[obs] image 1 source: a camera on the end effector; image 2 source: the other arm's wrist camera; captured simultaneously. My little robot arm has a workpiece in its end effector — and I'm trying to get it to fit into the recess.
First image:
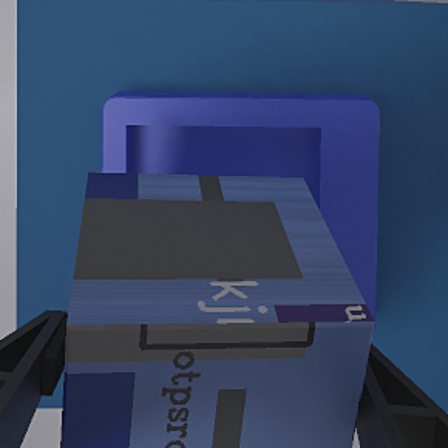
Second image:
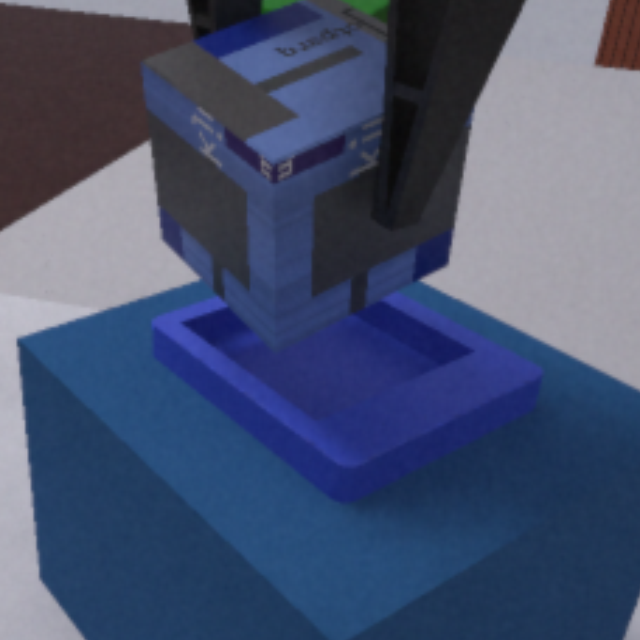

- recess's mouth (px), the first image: (222, 222)
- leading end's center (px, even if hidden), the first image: (189, 268)
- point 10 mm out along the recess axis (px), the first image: (221, 236)
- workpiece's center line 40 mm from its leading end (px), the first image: (205, 403)
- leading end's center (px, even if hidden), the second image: (299, 253)
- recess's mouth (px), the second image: (323, 336)
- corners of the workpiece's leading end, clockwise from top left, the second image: (165, 241), (318, 172), (444, 266), (276, 352)
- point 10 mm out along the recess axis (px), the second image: (327, 301)
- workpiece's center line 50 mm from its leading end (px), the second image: (302, 66)
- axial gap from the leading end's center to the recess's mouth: 21.2 mm
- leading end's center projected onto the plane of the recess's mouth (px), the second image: (292, 328)
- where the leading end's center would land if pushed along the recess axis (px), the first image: (194, 236)

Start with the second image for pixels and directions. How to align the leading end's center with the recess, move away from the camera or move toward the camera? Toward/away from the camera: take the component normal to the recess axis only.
toward

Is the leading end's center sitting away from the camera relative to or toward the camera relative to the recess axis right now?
away

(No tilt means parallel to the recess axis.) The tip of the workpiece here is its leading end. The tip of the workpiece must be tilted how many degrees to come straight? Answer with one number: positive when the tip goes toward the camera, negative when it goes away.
+15°

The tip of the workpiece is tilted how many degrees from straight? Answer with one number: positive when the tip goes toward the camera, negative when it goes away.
-15°

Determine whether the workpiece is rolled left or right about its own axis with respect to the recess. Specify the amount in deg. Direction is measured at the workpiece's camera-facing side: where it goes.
left, 4°

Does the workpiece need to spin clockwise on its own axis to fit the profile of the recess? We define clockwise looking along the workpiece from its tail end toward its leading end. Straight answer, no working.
no

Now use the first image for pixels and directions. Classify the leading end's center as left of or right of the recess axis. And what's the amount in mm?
left, 7.0 mm
